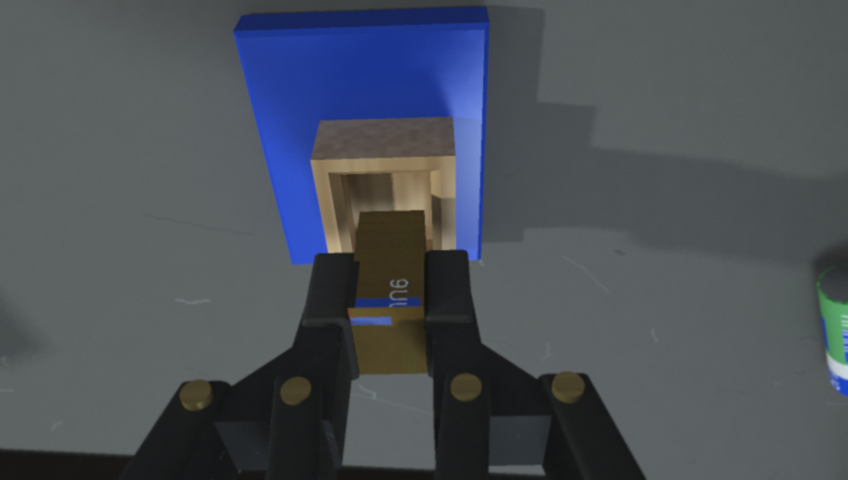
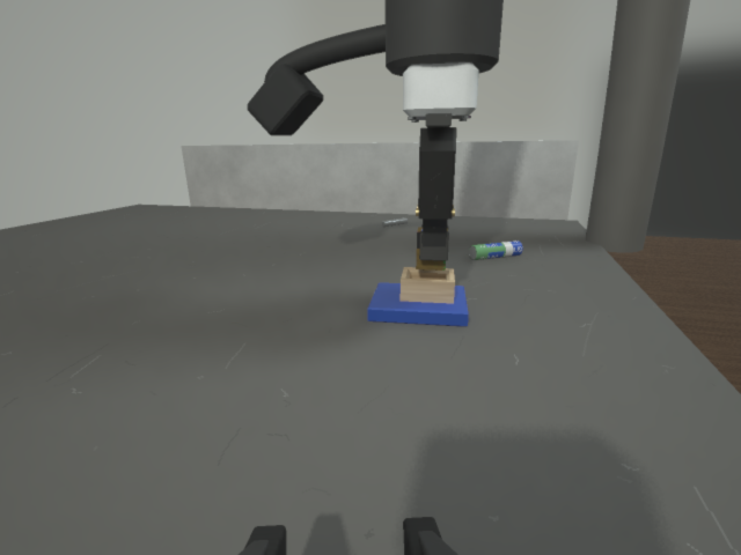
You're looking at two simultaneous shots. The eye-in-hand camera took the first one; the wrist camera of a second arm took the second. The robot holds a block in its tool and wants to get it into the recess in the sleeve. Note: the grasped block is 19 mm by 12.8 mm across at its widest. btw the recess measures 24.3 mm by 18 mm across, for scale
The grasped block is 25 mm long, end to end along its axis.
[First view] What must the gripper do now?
It's lined up and straight, so guide it straight in.
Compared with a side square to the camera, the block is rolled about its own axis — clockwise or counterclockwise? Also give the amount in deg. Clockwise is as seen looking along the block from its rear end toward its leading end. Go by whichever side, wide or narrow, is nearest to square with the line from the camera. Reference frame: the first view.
6.3° counterclockwise
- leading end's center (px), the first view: [395, 245]
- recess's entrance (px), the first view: [389, 225]
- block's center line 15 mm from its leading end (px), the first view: [392, 299]
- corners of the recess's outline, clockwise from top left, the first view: [339, 180], [430, 177], [433, 265], [353, 267]
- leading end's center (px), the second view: [430, 267]
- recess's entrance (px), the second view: [428, 274]
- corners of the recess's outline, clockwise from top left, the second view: [410, 269], [446, 270], [446, 279], [408, 277]
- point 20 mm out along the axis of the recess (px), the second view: [428, 244]
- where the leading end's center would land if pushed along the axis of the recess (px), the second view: [430, 273]
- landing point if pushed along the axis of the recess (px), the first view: [396, 231]
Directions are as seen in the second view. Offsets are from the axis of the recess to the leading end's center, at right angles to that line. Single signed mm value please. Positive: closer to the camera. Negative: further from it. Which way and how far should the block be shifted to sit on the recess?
1.3
